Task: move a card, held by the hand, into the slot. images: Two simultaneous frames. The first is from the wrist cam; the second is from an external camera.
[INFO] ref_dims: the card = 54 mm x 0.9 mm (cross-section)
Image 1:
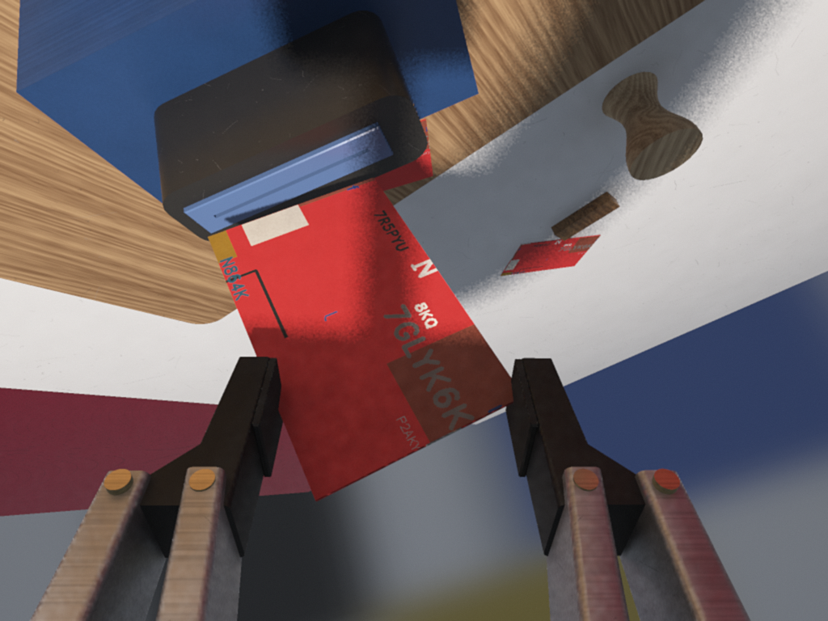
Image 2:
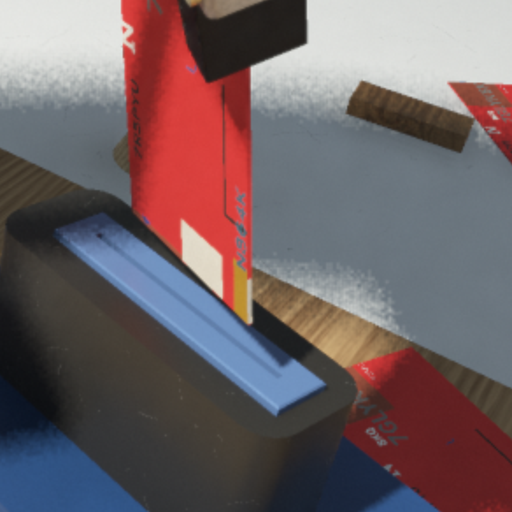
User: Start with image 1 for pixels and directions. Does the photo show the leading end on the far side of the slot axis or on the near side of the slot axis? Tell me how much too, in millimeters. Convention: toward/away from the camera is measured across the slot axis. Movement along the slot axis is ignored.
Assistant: near side, 1.5 mm
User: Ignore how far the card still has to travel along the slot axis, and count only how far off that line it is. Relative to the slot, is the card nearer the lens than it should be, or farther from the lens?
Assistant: Nearer
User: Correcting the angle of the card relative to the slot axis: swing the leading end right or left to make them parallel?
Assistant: right
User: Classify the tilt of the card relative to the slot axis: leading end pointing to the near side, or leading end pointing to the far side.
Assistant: far side
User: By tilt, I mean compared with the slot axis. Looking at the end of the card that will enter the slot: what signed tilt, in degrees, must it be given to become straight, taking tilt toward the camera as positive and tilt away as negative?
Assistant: 8.5°
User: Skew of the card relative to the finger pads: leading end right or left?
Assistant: left
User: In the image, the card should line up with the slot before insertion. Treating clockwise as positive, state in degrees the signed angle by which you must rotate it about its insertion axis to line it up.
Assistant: -19.3°
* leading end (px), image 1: (294, 206)
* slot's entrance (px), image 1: (289, 184)
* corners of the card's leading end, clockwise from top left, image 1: (212, 234), (369, 178), (369, 180), (213, 236)
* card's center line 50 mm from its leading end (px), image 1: (360, 329)
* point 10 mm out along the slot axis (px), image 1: (295, 209)
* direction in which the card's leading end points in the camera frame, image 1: [-0.46, -0.74, 0.50]
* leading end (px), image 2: (187, 263)
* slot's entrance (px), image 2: (184, 301)
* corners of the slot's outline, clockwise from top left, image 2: (97, 236), (102, 234), (279, 373), (274, 376)
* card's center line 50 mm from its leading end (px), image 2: (179, 20)
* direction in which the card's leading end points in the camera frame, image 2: [0.04, 0.87, 0.50]
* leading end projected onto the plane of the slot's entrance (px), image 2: (178, 303)
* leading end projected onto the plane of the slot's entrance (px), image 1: (288, 181)
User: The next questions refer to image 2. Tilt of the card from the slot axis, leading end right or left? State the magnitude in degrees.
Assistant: right, 13.2°
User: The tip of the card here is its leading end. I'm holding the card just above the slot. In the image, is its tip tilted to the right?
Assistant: Yes
